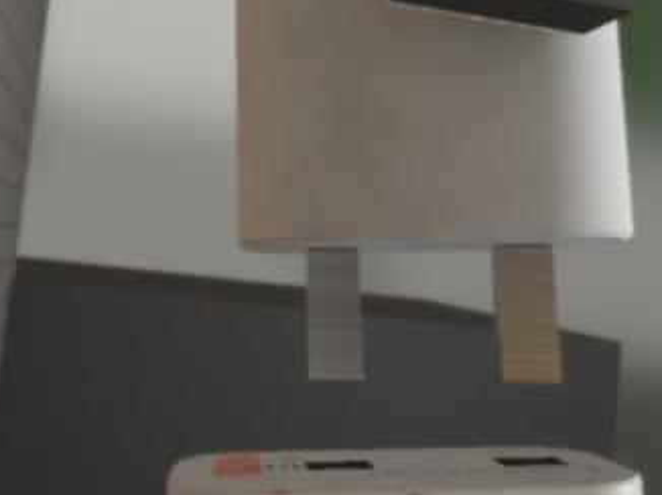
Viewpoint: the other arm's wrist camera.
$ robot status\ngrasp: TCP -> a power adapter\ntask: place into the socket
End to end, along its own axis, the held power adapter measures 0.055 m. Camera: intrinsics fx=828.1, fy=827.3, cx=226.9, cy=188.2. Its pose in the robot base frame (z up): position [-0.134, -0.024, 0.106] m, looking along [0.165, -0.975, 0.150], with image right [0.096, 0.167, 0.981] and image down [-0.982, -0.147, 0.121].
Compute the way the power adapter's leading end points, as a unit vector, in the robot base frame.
[-0.99, 0.00, 0.11]
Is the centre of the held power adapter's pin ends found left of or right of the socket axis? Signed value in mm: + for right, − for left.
+0.2
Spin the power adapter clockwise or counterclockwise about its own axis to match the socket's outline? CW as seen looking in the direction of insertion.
Counterclockwise
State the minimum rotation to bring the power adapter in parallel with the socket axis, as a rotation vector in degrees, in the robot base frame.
[0, 1, 0]
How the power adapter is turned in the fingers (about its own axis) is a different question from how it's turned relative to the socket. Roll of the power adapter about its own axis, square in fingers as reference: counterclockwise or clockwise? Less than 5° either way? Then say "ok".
Clockwise
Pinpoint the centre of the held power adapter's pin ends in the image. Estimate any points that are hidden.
(431, 382)
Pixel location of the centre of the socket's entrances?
(434, 463)
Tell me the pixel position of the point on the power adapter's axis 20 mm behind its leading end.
(423, 212)
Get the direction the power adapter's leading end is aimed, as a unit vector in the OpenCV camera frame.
[0.01, 0.99, -0.14]
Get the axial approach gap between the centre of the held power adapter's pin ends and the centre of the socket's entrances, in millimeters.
9.2 mm
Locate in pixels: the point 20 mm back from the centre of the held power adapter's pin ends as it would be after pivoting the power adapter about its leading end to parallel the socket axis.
(421, 212)
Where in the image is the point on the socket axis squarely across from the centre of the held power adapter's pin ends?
(429, 382)
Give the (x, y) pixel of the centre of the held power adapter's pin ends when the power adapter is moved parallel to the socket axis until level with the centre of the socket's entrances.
(435, 463)
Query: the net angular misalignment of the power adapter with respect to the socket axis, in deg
1°
